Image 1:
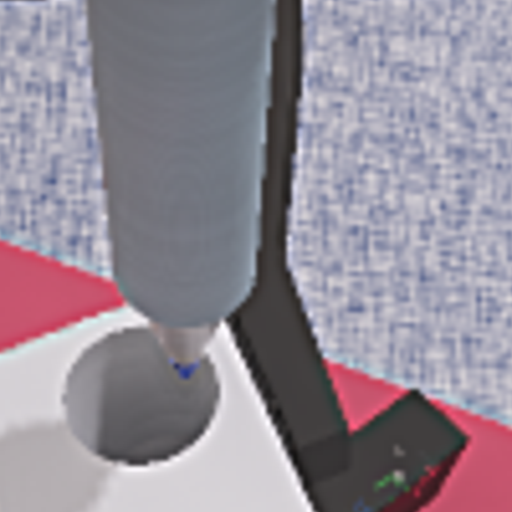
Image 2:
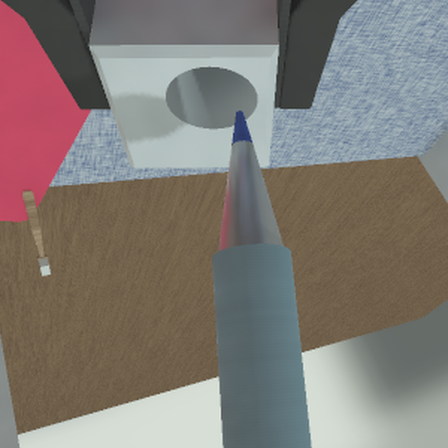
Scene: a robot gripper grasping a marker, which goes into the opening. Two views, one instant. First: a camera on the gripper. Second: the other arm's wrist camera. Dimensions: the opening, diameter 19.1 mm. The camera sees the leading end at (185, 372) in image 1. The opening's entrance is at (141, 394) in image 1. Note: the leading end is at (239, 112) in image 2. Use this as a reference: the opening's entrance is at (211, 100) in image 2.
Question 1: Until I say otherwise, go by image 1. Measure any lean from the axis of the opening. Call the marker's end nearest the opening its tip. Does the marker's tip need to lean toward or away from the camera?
It needs to lean toward the camera.
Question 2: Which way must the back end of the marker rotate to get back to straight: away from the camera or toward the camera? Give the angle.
Away from the camera, 7.3°
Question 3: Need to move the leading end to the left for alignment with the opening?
Yes
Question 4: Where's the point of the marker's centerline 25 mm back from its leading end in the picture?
(184, 286)
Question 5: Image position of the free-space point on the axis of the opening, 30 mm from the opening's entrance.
(102, 266)
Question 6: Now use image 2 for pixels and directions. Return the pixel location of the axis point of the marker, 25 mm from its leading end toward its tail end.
(249, 226)
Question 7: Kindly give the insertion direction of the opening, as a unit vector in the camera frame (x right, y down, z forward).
[-0.02, -0.90, 0.43]
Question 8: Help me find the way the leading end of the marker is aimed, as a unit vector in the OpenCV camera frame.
[-0.08, -0.95, 0.30]
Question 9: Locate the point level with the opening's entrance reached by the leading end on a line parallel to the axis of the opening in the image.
(239, 103)
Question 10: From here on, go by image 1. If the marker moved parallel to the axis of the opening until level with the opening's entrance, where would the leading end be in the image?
(188, 382)
